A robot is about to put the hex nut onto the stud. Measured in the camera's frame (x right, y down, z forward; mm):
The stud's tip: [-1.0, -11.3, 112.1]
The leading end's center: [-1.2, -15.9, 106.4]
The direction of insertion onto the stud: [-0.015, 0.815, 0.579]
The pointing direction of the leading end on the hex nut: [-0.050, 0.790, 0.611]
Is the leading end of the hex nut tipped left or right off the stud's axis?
Left
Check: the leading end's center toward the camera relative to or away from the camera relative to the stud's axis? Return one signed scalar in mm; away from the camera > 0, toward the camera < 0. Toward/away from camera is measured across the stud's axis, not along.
-2
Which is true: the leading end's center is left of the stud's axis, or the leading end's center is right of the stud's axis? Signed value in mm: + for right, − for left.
0
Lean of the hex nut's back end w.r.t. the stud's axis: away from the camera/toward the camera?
Toward
